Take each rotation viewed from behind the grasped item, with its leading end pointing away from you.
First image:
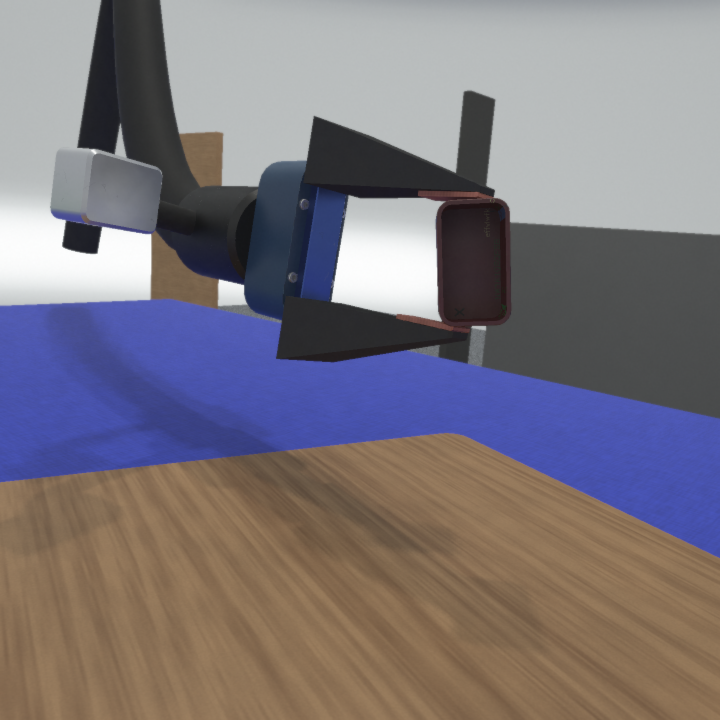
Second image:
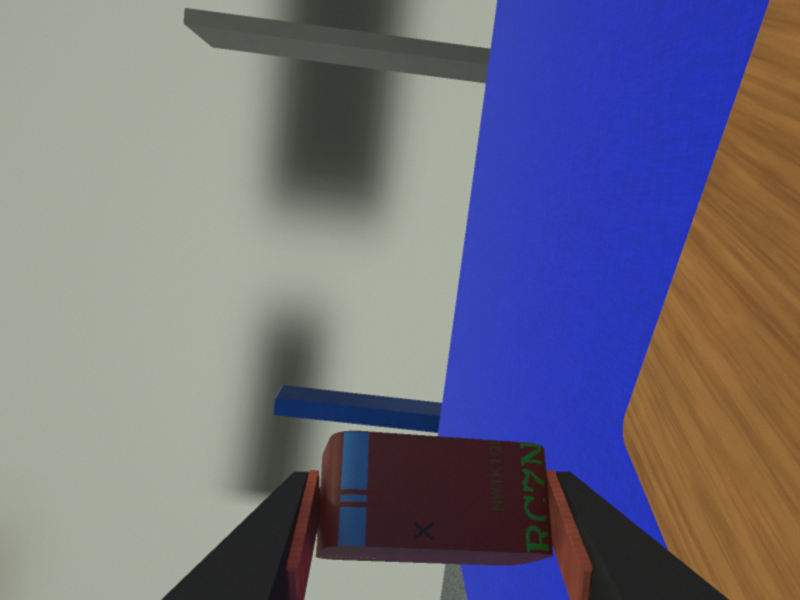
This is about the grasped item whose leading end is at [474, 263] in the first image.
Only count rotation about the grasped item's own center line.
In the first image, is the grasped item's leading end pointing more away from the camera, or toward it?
Toward
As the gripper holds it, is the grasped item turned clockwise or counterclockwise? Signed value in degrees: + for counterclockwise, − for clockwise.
-12
